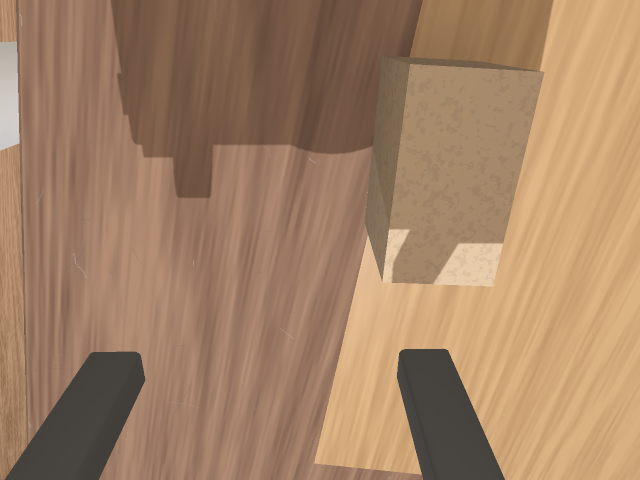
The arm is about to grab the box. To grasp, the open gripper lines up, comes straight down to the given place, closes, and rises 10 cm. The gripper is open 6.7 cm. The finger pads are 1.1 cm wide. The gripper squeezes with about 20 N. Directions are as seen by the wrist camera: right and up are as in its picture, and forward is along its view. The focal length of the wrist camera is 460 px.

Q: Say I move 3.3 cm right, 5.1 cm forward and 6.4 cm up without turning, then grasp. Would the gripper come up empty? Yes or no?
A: Yes

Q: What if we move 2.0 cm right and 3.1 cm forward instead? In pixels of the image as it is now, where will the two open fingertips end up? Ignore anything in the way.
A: [241, 338] and [441, 336]

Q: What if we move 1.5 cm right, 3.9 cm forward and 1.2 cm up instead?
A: [231, 299] and [422, 297]
